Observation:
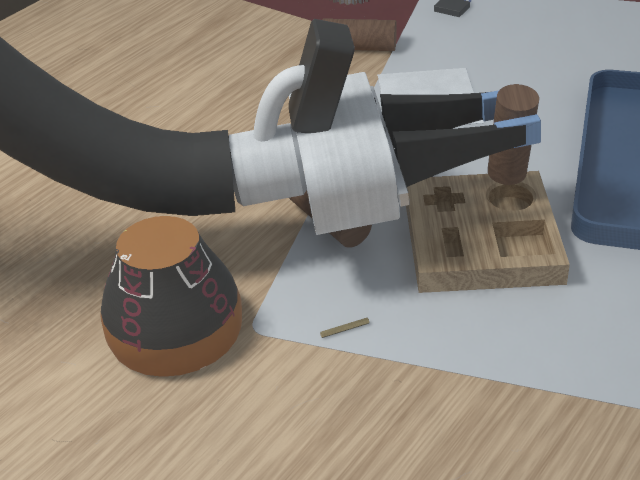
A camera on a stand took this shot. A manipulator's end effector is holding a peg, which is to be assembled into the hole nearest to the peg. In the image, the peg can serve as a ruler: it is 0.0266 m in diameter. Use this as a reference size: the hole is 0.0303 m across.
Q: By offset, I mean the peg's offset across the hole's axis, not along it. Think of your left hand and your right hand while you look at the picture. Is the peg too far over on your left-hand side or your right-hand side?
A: It's too far over on the left-hand side.
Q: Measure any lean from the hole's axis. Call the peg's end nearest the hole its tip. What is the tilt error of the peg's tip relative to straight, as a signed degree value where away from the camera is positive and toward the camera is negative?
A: +7°
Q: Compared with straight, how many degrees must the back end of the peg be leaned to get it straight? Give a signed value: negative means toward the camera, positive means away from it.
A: +7°
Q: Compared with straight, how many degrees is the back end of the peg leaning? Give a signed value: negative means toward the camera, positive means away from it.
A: -7°
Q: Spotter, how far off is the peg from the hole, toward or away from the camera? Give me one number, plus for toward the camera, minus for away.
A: -5 mm
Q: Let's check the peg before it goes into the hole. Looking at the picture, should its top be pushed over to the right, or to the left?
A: Left
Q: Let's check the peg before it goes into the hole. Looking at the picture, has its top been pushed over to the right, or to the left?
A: Right
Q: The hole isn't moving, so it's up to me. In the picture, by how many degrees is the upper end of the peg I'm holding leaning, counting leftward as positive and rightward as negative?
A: -3°
